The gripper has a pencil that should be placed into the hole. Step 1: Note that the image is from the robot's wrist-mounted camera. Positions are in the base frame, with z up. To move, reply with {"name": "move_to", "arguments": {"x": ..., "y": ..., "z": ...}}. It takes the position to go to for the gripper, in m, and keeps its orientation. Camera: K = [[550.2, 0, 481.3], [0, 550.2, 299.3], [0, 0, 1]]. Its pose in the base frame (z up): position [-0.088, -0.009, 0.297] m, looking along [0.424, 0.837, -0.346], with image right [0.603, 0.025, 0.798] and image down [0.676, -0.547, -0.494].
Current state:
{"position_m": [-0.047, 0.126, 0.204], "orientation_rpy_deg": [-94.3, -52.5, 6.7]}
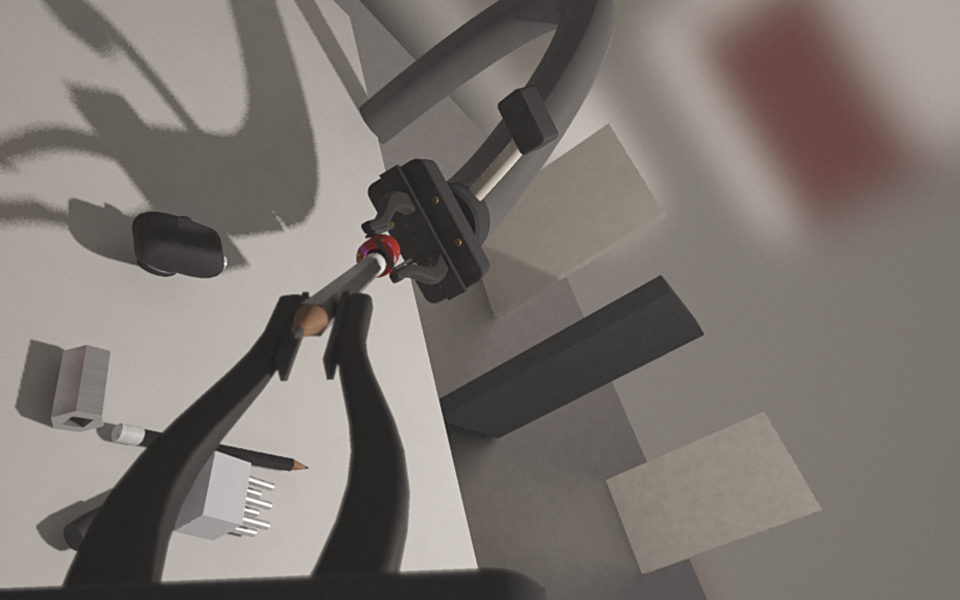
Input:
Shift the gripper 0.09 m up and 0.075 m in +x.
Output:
{"name": "move_to", "arguments": {"x": 0.028, "y": 0.126, "z": 0.294}}
